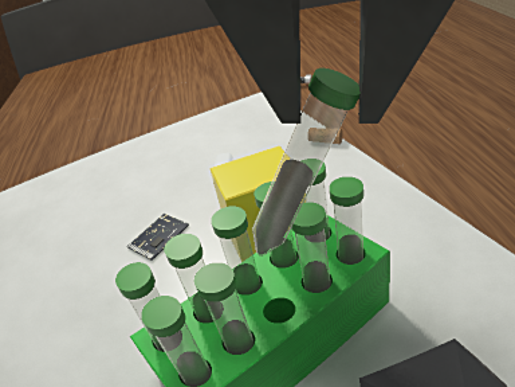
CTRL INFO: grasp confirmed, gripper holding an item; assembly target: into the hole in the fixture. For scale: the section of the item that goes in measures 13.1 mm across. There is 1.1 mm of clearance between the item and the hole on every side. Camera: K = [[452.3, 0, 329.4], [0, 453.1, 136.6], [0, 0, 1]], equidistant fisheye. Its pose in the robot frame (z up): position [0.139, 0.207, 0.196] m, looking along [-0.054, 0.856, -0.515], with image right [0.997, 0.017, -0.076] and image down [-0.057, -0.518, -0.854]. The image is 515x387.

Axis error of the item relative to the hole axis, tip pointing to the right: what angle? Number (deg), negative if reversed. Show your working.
Tip at [260, 253]
50 mm back along its center line: [304, 154]
If it were straight, that would be at [235, 146]
The difference has a component of 66.2 px to the right
At about 3.01 px/mm, that's 66.2 / 3.01 = 22.0 mm
Its upper end leans asin(22.0 / 50) = 26° that way, so its tip points to the left
Answer: -26

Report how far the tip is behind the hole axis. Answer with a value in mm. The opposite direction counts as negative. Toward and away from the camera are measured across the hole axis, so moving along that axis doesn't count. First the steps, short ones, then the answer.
Tip at [260, 253], hole at [279, 310]
Gap along the axis ≈ 42.6 mm
Pushed straight in, it lands at [276, 317]
Its miss has a component of 6.1 px toward the viewer
Scale that way ≈ 1.68 px/mm
Offset = 6.1 / 1.68 = 3.6 mm
Answer: -3.6

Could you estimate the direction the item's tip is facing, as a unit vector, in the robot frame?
[-0.45, -0.03, -0.89]

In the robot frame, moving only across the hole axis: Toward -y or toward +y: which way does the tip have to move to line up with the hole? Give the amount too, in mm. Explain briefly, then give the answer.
Move to the right ≈ 1.9 mm, along [0.96, 0.30, 0.00]
Move away from the viewer ≈ 3.6 mm, along [-0.30, 0.96, 0.00]
y: 1.9 × 0.3 + 3.6 × 0.96 = 4.0 mm
Answer: +y, 4.0 mm

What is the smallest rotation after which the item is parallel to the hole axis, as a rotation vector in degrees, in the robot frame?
[2, -27, 0]
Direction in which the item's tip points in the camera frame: [-0.38, 0.80, 0.46]
